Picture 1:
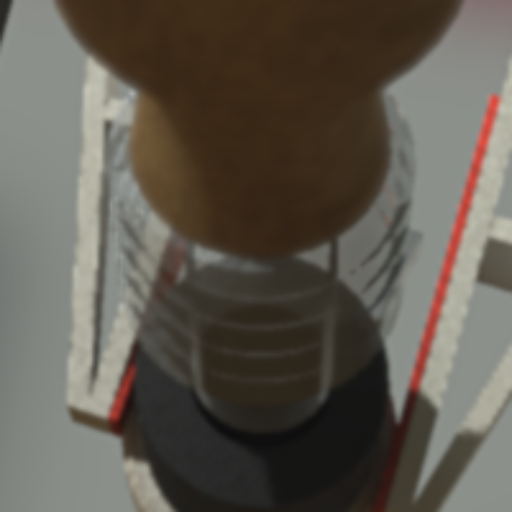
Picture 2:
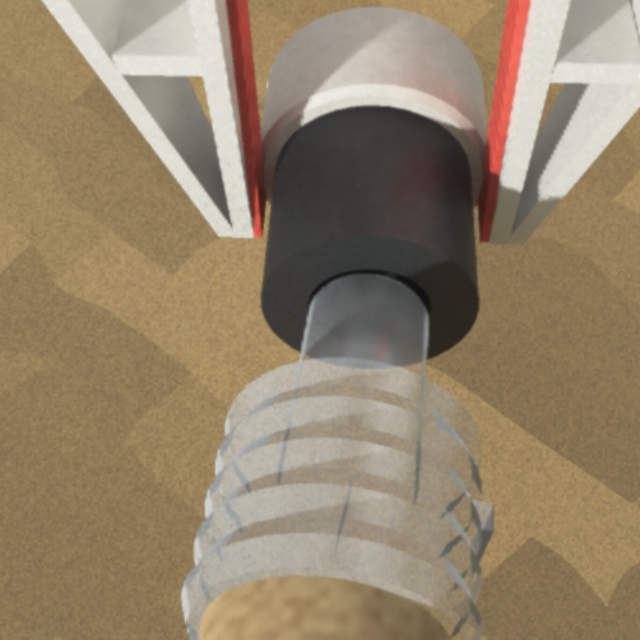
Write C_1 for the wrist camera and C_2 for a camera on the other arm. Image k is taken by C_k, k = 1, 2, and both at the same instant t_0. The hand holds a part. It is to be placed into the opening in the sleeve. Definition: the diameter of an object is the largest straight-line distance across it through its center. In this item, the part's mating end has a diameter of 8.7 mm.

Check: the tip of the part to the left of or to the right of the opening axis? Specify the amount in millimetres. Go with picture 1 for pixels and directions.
0.0 mm

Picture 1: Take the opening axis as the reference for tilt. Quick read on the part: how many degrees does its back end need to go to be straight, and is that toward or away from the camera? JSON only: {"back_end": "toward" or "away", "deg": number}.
{"back_end": "toward", "deg": 11}

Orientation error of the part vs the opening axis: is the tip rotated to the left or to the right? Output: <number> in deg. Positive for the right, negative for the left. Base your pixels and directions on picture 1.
1
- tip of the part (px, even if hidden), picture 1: (262,369)
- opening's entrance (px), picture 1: (262,375)
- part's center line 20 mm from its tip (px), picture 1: (260,201)
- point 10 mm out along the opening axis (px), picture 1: (264,327)
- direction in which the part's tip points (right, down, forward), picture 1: [0.03, 0.65, 0.76]
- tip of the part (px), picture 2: (368,317)
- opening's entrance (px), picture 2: (369,308)
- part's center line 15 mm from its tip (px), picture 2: (347,482)
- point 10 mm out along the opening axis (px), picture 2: (366,426)
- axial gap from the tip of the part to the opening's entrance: 0.9 mm
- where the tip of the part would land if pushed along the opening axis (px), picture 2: (369,307)
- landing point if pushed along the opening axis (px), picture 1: (262,373)
